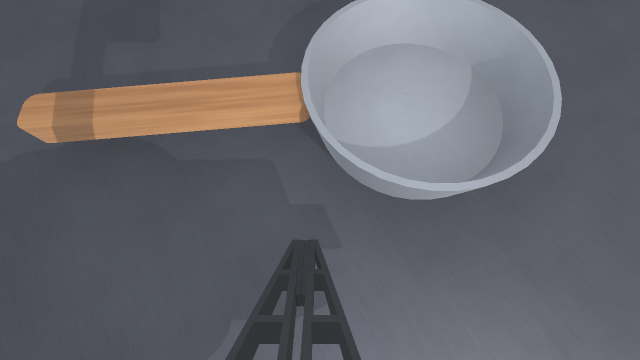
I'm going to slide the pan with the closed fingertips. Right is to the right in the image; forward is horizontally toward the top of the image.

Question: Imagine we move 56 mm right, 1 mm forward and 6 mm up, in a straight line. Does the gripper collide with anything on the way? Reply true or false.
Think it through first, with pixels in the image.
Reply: Path of the gripper's tip: (305, 245) to (441, 240)
Height above the table: 24 mm to 30 mm
Nothing is in the way.
Answer: false
